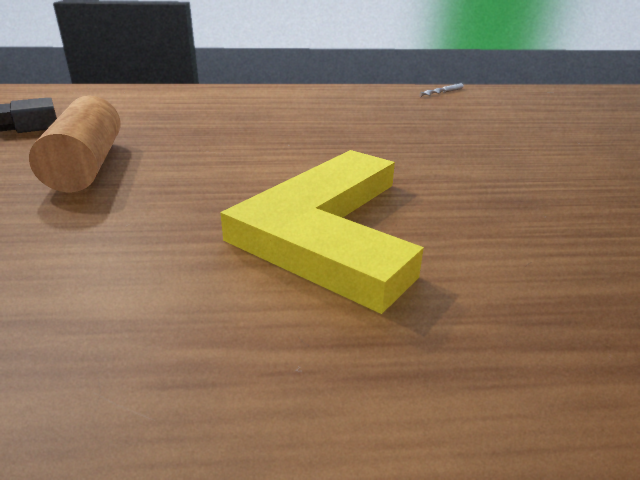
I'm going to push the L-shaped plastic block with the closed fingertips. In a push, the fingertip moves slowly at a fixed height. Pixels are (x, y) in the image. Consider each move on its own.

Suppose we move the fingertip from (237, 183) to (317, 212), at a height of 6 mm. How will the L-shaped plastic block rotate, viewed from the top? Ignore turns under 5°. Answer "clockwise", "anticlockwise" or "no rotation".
no rotation

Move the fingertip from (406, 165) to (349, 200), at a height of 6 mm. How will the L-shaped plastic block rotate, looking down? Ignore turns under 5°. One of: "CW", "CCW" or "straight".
straight

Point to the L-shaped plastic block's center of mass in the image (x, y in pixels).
(325, 214)

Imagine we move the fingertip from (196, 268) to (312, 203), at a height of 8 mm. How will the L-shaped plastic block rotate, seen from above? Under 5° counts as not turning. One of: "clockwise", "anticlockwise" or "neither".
clockwise

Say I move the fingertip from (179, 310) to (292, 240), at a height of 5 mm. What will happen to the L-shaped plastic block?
It slides along with almost no turn.

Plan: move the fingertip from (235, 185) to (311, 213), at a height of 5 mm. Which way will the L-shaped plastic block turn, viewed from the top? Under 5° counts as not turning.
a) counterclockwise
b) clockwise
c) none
c

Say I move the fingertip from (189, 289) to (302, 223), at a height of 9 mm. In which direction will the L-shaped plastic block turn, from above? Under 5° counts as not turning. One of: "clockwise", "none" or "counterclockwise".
none
